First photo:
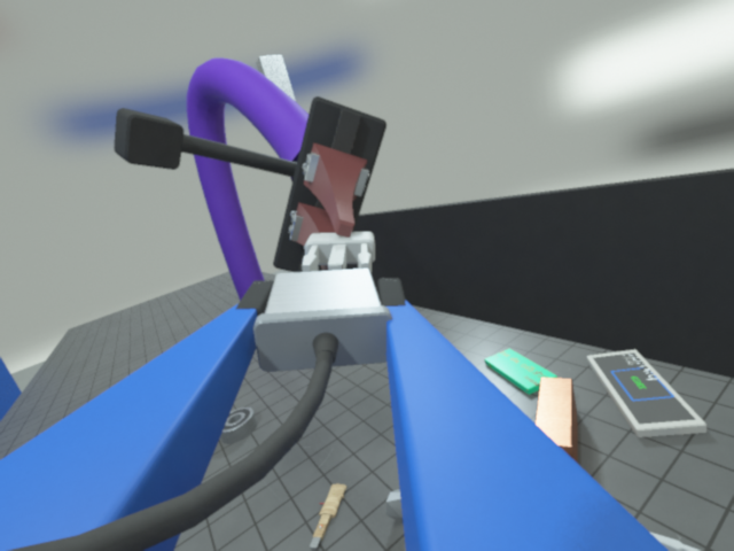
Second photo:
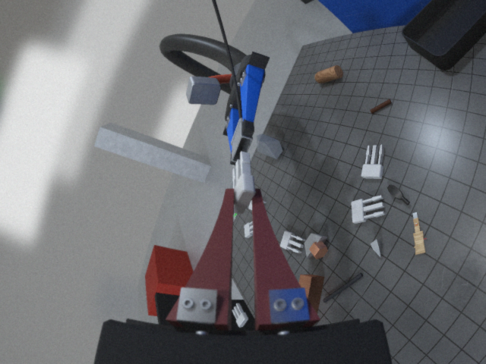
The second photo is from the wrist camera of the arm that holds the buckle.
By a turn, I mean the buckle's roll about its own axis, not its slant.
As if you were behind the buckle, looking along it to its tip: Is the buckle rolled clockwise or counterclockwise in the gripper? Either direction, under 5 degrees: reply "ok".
clockwise
